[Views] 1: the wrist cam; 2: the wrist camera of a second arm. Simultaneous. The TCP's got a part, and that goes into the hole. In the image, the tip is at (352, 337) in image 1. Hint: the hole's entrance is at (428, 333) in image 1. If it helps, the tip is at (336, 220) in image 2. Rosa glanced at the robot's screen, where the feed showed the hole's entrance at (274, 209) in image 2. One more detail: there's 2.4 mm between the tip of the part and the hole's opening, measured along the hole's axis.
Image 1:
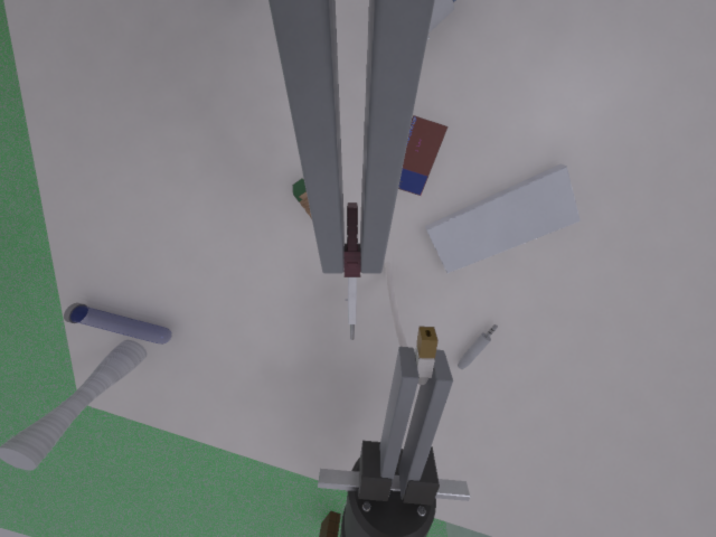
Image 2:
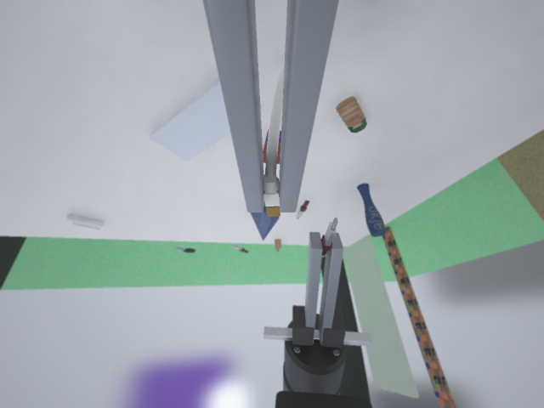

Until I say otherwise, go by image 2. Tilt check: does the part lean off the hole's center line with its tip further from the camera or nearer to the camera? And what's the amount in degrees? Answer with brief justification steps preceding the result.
Tip at (336, 220)
50 mm back along its center line: (323, 249)
If it were straight, that would be at (323, 249)
The difference has a component of 0.0 px further from the camera
At about 1.3 px/mm, that's 0.0 / 1.3 = 0.0 mm
Its back end leans asin(0.0 / 50) = 0° that way
Answer: 0°
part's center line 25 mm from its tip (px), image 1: (352, 287)
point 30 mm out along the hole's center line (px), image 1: (437, 275)
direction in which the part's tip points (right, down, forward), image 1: [-0.01, 0.88, 0.48]
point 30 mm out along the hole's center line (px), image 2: (276, 229)
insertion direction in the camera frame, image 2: [-0.07, -0.49, -0.87]
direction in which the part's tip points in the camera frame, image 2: [-0.07, -0.49, -0.87]
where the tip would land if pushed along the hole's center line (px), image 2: (336, 218)
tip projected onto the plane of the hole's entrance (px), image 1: (352, 341)
